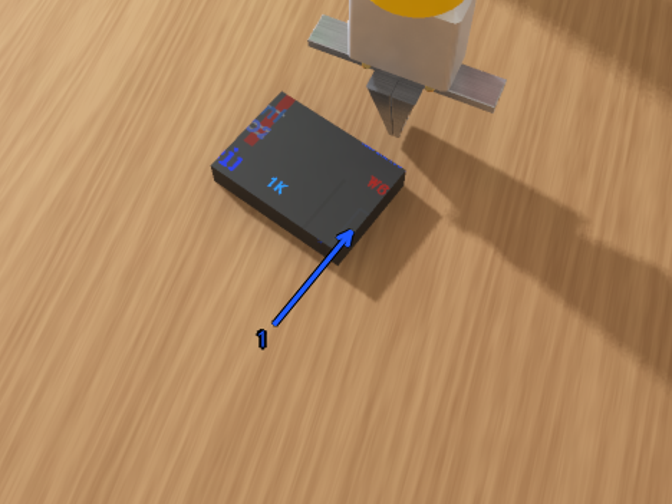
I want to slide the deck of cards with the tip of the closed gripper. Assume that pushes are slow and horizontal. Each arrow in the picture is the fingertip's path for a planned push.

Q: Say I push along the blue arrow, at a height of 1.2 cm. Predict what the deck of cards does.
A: It slides, and turns counterclockwise by about 20° (seen from above).
